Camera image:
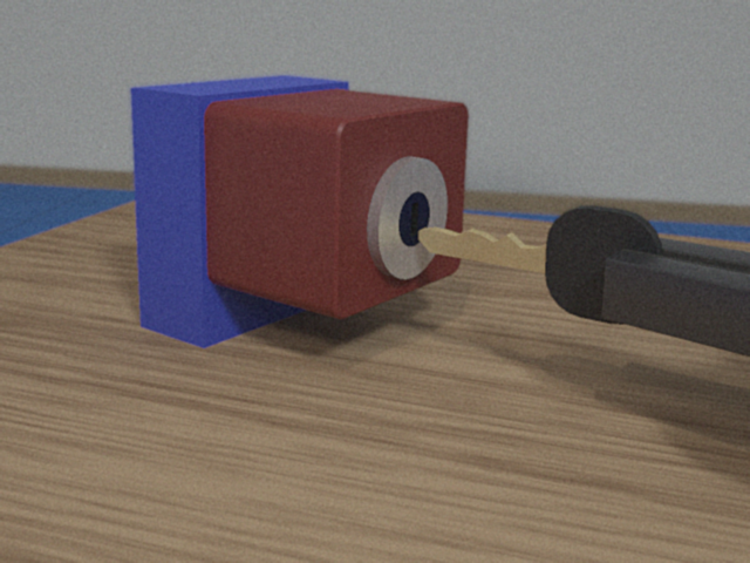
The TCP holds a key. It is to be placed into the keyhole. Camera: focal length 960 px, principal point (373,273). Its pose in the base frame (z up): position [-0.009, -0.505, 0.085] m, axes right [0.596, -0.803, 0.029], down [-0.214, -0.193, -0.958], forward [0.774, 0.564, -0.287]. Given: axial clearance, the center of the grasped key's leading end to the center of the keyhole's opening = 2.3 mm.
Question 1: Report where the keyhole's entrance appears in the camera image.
(414,219)
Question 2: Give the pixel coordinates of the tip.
(421,234)
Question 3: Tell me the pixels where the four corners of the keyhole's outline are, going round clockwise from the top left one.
(411,203), (418,201), (417,234), (410,237)
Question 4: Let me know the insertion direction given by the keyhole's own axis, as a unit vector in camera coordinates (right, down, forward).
[-0.80, -0.19, 0.56]
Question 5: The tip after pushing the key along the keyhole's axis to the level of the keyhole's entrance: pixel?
(413,232)
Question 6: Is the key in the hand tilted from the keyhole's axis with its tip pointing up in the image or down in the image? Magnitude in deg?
down, 2°
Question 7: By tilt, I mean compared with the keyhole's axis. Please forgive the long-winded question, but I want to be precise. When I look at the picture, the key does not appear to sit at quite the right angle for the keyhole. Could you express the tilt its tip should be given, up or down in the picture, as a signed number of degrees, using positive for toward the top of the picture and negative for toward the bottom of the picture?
+2°
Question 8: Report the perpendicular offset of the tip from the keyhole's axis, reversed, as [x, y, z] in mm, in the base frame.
[0.0, 0.0, 3.3]
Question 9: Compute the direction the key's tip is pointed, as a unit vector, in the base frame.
[-0.04, 1.00, -0.02]
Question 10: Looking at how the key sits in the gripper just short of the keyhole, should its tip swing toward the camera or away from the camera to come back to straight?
Its tip should swing 2° away from the camera.
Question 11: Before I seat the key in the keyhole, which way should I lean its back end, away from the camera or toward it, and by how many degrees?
Toward the camera, by 2 degrees.
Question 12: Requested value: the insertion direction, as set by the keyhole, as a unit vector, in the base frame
[0.00, 1.00, 0.00]
